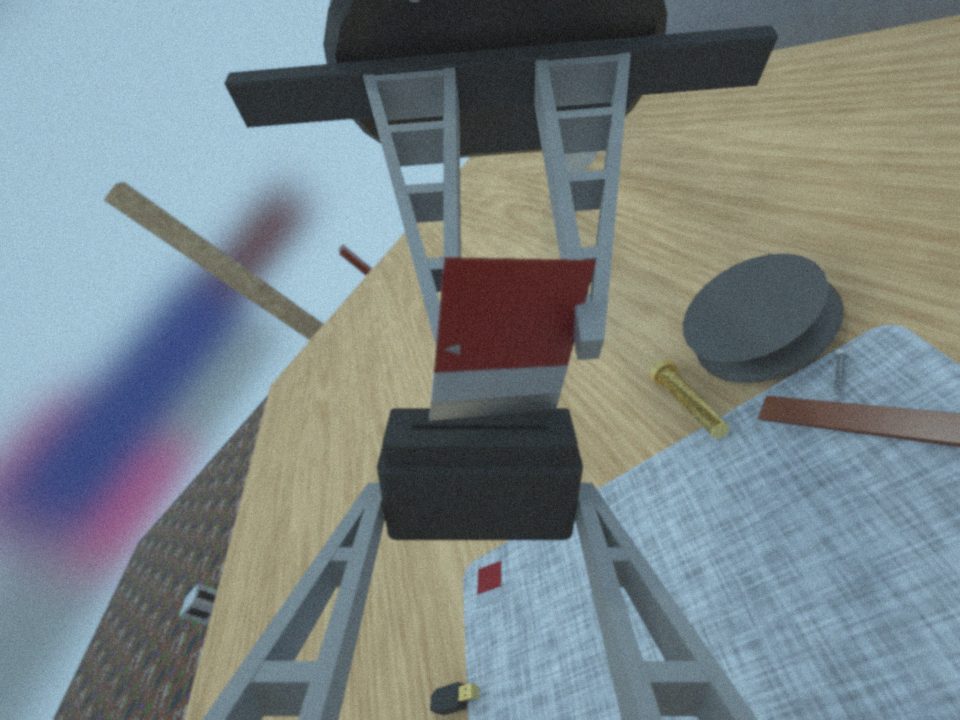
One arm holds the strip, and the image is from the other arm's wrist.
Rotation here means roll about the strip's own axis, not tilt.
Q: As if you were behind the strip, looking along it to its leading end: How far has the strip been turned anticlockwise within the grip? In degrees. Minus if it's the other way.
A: 16.1
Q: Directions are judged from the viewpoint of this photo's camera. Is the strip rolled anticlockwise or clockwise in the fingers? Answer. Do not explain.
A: anticlockwise
